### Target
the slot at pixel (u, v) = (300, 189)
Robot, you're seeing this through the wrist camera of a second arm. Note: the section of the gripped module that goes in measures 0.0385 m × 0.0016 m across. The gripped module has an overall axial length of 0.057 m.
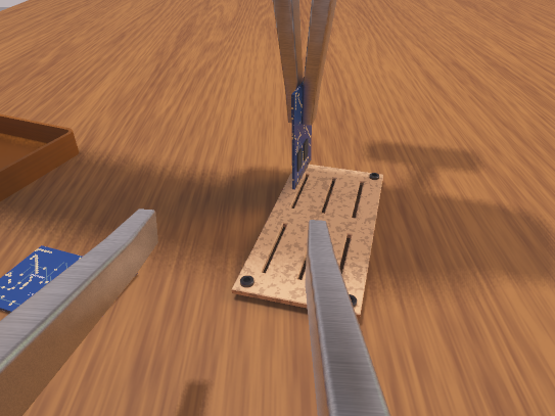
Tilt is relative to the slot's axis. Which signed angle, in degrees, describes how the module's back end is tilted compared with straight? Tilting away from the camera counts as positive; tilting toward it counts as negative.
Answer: +2°

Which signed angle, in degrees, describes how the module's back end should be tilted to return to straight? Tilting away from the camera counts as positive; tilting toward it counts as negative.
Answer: -2°

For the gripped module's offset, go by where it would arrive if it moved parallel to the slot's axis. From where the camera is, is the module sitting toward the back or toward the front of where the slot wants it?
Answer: back

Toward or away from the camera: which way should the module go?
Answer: Toward the camera
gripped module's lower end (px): (302, 174)
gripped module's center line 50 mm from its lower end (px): (302, 95)
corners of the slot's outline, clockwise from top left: (305, 173), (309, 174), (293, 208), (290, 207)
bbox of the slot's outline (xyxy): [290, 173, 309, 208]
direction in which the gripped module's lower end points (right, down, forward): [-0.01, 0.85, 0.53]
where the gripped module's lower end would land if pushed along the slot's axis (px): (302, 183)
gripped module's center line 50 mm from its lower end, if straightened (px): (304, 96)
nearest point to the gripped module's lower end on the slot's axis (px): (300, 180)
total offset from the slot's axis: 7.6 mm
